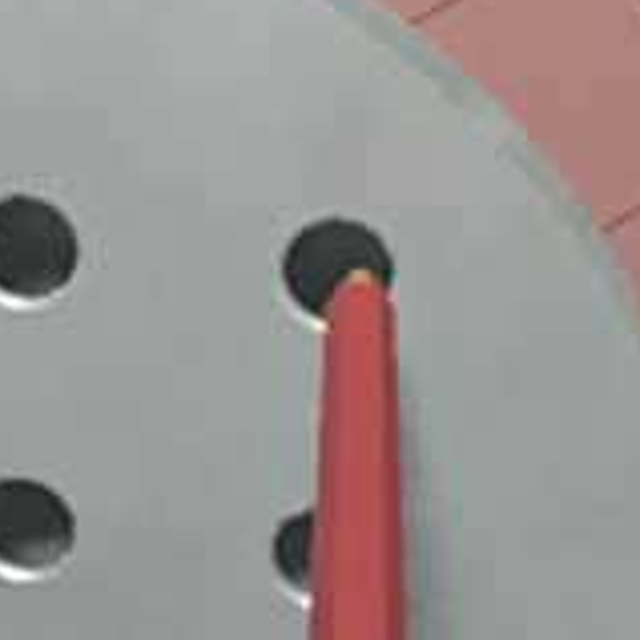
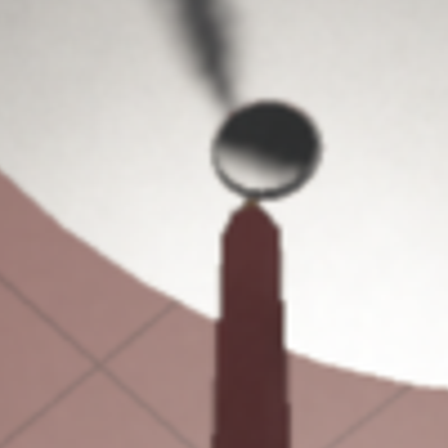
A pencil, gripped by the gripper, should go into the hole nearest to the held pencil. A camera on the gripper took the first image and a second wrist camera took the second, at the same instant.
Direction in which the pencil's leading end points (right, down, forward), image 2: [0.01, -0.41, 0.91]
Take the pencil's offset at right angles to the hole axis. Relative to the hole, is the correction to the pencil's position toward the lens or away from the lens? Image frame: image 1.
Away from the lens
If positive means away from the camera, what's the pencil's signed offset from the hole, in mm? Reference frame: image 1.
-4 mm
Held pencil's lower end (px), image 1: [360, 269]
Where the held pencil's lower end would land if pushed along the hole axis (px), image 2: [246, 175]
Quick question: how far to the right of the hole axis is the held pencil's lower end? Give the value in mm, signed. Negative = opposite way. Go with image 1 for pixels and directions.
3
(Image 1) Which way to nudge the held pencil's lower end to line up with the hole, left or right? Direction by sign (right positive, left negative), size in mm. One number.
-3
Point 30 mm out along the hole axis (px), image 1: [312, 357]
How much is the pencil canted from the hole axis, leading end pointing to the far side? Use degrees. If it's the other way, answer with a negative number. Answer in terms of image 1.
-4
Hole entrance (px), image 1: [336, 275]
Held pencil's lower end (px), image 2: [250, 198]
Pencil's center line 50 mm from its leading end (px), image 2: [251, 371]
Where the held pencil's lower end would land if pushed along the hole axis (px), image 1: [364, 252]
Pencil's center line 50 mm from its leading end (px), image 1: [359, 470]
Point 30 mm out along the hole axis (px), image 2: [291, 255]
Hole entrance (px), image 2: [266, 150]
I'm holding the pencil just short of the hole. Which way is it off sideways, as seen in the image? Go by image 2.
Left.
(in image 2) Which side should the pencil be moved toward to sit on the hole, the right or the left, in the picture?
right
